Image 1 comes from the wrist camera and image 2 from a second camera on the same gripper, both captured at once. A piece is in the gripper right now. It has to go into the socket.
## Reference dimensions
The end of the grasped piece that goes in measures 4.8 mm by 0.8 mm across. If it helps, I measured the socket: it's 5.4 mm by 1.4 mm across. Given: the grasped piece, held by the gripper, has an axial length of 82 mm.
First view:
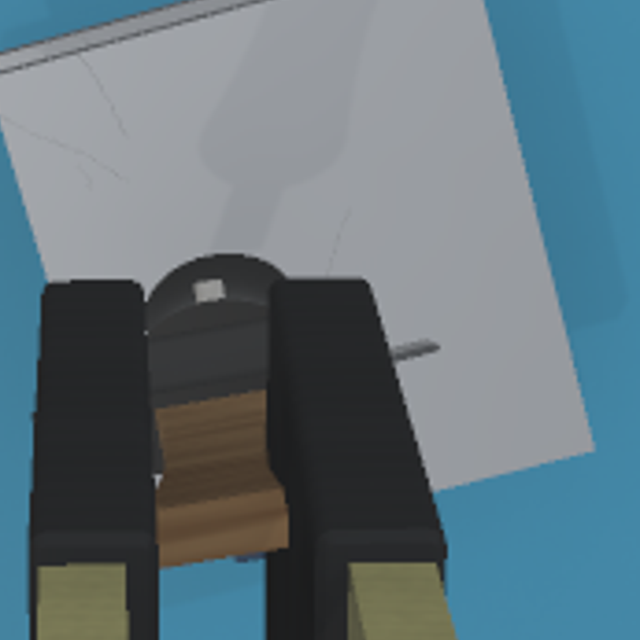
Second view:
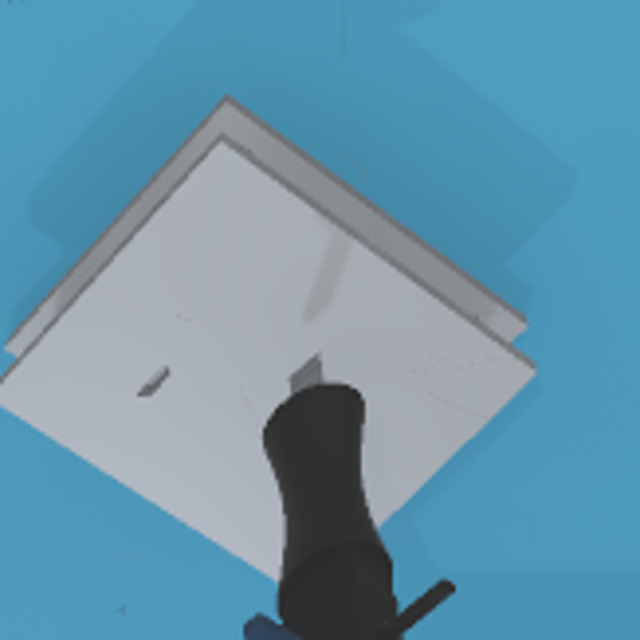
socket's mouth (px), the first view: (408, 351)
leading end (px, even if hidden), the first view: (220, 291)
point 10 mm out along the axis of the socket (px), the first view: (420, 386)
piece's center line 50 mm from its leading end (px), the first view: (218, 409)
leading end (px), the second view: (306, 366)
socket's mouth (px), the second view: (155, 382)
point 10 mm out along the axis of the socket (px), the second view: (146, 434)
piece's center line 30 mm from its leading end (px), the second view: (330, 557)
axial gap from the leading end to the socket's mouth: 3.3 mm
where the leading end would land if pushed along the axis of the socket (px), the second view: (306, 350)
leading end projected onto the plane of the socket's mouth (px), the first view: (219, 281)

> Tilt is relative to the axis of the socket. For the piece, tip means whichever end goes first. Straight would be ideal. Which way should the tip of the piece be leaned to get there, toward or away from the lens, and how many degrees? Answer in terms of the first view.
Toward the lens, 7°

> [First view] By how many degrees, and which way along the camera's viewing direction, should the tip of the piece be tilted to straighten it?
7° toward the camera

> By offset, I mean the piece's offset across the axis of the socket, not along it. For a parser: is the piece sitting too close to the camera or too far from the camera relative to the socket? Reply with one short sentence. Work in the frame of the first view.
It is too close to the camera.

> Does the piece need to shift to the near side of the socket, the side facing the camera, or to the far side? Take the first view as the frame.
far

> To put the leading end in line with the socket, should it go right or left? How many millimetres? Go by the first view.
right, 14.6 mm

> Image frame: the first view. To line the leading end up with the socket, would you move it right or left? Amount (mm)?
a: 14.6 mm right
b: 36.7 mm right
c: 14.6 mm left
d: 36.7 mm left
a

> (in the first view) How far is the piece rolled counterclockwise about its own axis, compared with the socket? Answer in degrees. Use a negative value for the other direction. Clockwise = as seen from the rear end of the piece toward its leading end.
-5

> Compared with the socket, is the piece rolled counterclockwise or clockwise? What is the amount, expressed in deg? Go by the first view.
clockwise, 5°

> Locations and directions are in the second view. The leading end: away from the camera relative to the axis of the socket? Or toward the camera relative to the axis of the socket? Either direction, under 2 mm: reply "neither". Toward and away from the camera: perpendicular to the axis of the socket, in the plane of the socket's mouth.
toward
